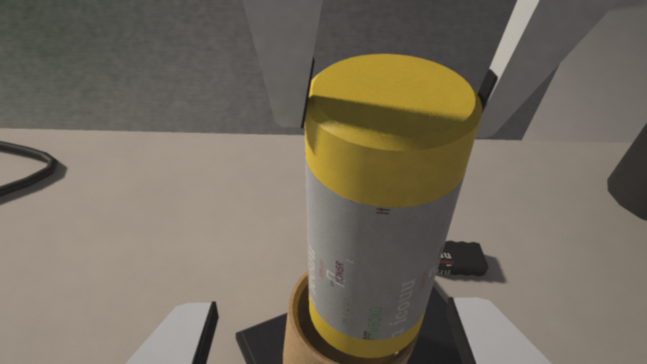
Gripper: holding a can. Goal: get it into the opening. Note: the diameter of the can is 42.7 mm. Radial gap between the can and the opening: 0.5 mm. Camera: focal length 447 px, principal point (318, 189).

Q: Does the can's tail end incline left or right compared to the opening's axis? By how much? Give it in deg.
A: 5.6° left
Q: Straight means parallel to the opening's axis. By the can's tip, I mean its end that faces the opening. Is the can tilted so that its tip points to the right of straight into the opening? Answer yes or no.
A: yes
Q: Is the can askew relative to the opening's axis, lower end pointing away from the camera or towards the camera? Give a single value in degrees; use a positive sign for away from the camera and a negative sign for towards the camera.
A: +2.7
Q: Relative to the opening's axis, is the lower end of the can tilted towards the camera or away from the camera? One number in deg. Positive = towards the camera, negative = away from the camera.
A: -2.7
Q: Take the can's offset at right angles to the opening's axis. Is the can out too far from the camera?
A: Yes
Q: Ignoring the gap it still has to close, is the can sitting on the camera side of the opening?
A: No
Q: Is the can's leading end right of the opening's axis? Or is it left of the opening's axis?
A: Right
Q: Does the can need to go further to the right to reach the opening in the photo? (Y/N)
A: N
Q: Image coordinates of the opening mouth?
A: (354, 309)
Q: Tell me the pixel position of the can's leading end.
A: (365, 307)
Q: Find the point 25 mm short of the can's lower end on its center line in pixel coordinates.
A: (370, 266)
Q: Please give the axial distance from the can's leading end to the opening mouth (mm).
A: 2
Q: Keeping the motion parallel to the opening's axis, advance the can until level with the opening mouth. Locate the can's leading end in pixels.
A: (364, 310)
